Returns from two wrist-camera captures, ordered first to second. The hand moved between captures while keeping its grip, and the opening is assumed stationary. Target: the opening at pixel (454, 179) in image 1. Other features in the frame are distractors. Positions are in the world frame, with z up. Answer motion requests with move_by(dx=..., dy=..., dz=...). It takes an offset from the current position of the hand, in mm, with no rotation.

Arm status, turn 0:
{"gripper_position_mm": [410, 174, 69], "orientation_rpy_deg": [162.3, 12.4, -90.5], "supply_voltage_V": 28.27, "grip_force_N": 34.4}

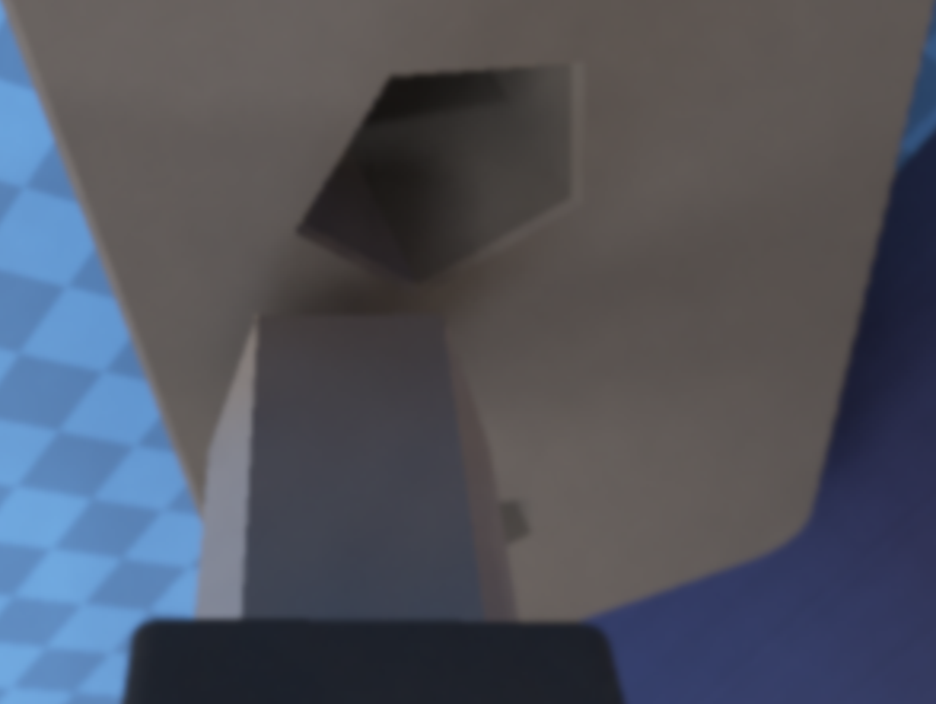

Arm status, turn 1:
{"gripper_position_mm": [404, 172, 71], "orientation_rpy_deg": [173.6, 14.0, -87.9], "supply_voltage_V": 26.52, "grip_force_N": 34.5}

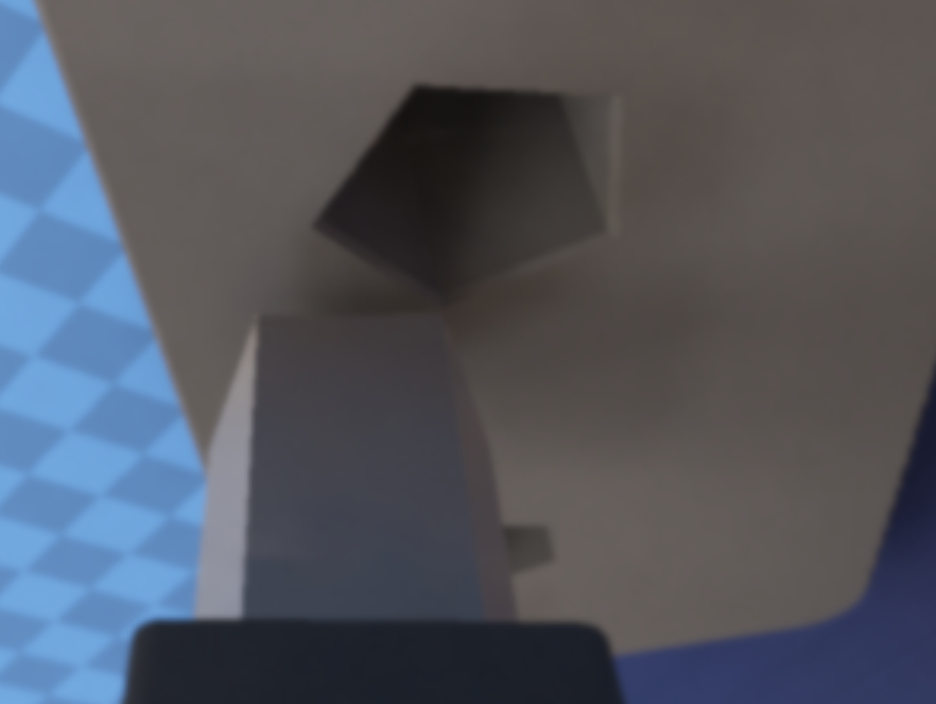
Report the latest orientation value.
[173.6, 14.0, -87.9]
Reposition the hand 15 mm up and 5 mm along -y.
move_by(dx=0, dy=-5, dz=15)
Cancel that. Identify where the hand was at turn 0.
[410, 174, 69]
